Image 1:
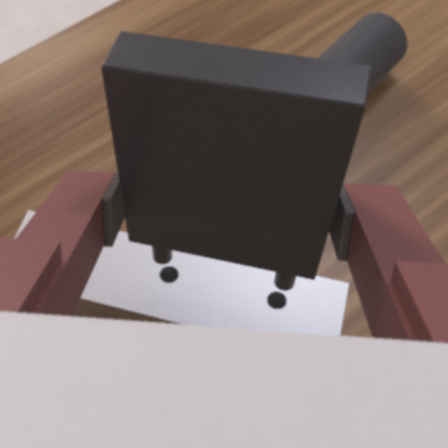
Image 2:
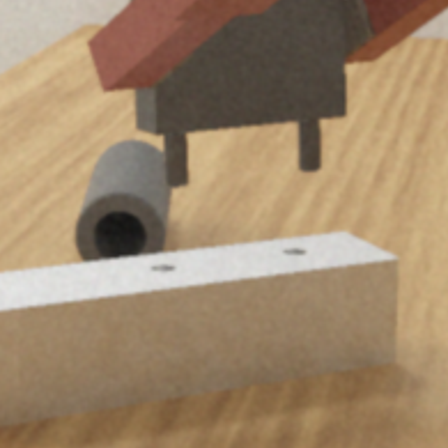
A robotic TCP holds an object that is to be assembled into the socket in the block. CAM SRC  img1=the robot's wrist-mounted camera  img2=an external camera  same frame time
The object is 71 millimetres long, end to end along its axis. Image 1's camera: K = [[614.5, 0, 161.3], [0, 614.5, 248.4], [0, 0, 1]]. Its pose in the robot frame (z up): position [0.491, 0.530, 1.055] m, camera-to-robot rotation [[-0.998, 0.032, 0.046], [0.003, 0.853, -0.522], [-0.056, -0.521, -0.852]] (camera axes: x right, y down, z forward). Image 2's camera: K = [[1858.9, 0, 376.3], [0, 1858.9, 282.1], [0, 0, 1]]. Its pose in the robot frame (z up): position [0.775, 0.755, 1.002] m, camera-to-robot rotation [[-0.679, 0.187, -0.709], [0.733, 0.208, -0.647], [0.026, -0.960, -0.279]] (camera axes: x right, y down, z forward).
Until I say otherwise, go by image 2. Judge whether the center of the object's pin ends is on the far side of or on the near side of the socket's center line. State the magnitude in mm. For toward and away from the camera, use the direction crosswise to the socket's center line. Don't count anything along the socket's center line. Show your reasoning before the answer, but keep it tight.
Image 2: tip at (244, 178), socket at (230, 259)
Image 1: tip at (222, 270), socket at (222, 287)
Let g be the gap along the axis, d the offset away from image 2's camera, and s the offset to the right in image 2
s ≈ 3.3 mm
In image 2 it looks 19.2 mm out along the axis: 0.96 g + 0.27 d = 19.2
In image 1 it looks -0.2 mm across the axis (right is positive): 0.6 d + 0.8 s = -0.2
Solving: g = 21.3 mm, d = -4.7 mm
So: near side, 4.7 mm
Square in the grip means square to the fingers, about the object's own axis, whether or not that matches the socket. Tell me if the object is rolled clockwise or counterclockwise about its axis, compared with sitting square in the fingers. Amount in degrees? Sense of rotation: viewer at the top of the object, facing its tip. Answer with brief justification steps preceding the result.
Across its tip, its midline runs from (166, 187) to (320, 169)
Square in the fingers, that would run from (174, 189) to (311, 167)
So it's rolled about 10° clockwise
So: clockwise, 10°
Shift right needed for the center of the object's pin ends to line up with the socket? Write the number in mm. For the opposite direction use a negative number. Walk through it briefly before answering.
Tip at (244, 178), socket at (230, 259)
Gap along the axis ≈ 21.2 mm
Pushed straight in, it lands at (244, 265)
Its miss has a component of 13.8 px right
Scale that way ≈ 4.2 px/mm
Offset = 13.8 / 4.2 = 3.3 mm
So: -3.3
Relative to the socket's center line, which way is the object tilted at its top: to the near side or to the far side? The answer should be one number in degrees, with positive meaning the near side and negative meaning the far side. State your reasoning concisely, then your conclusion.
If it were straight, the object would be seen about 77° from end-on
It's seen about 80° from end-on
Its top leans 80 - 77 = 3° to the far side, so its tip points to the near side
So: -3
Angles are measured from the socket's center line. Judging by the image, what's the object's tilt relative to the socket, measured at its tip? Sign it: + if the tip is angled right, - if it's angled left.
2°
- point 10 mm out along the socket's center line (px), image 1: (222, 271)
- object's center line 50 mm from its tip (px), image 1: (229, 144)
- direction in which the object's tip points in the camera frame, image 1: [0.05, 0.57, 0.82]
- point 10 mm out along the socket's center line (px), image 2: (230, 219)
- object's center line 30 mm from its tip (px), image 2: (241, 50)
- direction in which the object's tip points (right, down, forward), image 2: [0.01, 0.97, 0.23]
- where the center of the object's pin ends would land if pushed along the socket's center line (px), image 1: (220, 303)
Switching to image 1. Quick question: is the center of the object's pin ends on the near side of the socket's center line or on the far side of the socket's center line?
near side
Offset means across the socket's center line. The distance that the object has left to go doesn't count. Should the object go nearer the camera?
No
